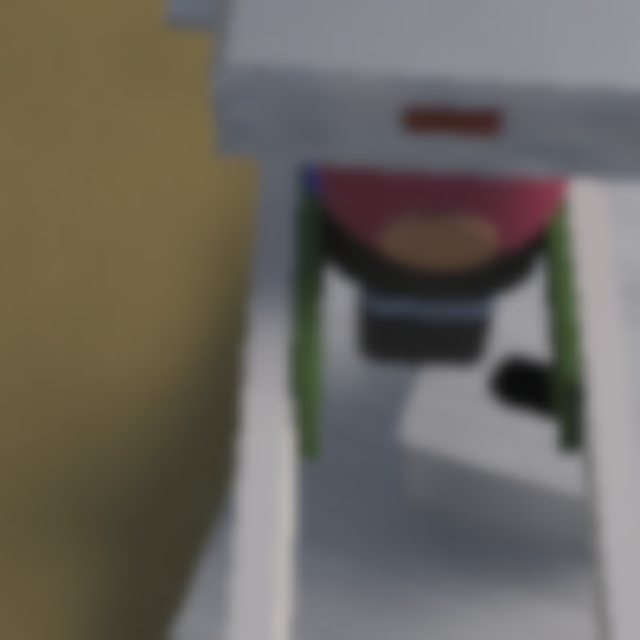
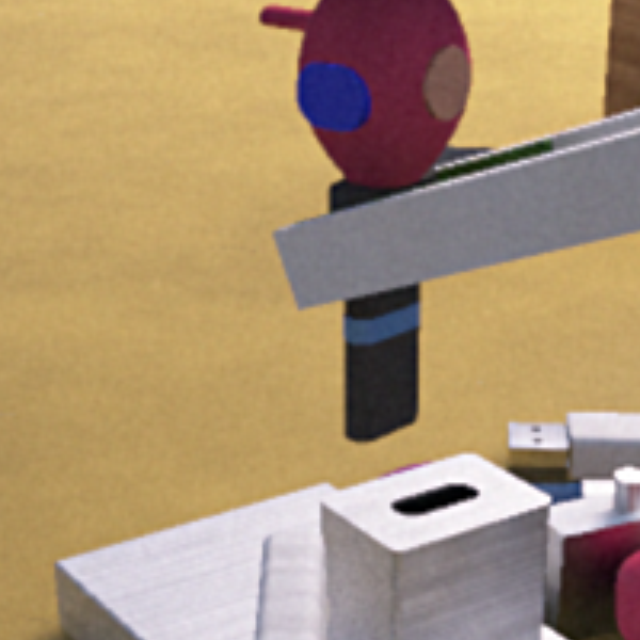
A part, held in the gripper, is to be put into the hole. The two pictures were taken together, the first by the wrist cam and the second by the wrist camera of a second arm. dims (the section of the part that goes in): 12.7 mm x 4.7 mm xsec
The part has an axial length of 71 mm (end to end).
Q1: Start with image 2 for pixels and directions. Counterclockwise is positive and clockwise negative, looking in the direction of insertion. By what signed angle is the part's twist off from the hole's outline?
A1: +15°

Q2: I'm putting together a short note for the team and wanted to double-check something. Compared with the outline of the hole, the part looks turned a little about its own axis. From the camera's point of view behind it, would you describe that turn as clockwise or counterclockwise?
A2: Counterclockwise

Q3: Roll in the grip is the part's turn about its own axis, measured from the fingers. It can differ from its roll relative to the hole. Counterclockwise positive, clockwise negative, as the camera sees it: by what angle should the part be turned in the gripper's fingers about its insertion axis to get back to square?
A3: 5°

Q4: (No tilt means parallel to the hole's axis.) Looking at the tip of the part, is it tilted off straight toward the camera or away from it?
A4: Toward

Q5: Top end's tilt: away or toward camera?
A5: away

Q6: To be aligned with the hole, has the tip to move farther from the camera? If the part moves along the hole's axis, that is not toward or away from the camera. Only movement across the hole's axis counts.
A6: Yes

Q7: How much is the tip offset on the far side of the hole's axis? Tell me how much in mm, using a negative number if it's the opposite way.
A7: -11.5

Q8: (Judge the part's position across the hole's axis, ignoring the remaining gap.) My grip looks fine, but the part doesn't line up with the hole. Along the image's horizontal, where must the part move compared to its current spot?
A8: To the right of it.

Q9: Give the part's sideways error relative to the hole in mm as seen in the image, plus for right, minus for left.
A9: -7.7 mm

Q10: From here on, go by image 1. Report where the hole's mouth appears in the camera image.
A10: [555, 392]

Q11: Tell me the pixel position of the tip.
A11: [421, 345]

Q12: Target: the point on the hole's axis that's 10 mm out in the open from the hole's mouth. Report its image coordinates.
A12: [561, 361]

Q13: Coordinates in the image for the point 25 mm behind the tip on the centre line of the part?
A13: [432, 240]

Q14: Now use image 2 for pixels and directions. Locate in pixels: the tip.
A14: [381, 428]

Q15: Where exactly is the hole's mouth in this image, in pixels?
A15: [435, 499]

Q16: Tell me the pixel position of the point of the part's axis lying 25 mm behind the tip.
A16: [382, 245]

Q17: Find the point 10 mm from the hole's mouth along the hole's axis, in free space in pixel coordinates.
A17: [437, 435]

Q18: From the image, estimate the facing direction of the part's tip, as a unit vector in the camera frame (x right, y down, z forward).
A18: [-0.01, 0.90, 0.43]

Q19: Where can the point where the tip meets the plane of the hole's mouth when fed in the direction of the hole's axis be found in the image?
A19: [380, 535]

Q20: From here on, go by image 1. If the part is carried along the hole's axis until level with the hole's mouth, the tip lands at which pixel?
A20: [420, 397]
